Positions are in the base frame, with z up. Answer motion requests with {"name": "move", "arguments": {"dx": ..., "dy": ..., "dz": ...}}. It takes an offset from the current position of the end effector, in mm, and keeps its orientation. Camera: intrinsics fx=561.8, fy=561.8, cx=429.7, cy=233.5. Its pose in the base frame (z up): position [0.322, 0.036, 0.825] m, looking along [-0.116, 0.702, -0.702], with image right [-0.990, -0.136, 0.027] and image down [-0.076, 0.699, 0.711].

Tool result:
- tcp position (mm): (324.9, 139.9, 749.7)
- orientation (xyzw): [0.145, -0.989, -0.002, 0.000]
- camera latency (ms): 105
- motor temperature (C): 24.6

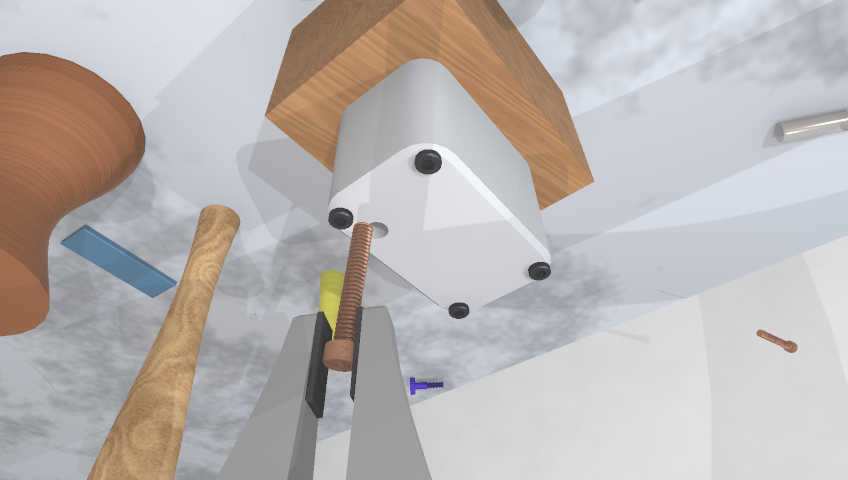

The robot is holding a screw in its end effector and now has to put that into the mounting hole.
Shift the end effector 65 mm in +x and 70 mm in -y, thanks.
{"name": "move", "arguments": {"dx": 65.0, "dy": -70.0, "dz": 0.0}}
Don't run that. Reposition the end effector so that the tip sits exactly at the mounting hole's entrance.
{"name": "move", "arguments": {"dx": -3.7, "dy": 11.1, "dz": -10.4}}
